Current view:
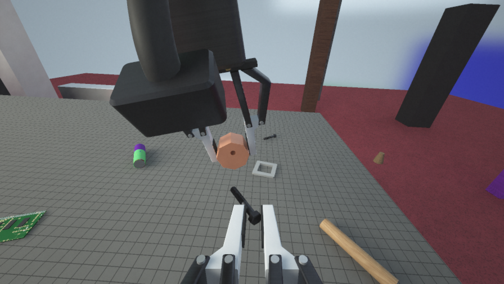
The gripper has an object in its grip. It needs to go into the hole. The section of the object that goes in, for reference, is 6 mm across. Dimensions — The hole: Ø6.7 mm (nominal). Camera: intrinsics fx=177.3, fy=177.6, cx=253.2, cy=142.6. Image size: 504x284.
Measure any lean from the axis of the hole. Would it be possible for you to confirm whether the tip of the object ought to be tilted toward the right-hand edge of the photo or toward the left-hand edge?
It ought to be tilted toward the right-hand edge.
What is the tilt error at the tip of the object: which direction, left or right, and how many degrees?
Left, 25°
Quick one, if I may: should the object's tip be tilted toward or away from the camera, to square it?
Toward
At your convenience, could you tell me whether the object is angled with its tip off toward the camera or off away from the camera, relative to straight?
Away
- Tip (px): [232, 188]
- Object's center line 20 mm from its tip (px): [243, 202]
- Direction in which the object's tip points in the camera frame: [-0.54, -0.39, 0.75]
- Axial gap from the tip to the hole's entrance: 61.6 mm
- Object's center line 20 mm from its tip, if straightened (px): [233, 205]
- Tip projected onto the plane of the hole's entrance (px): [231, 153]
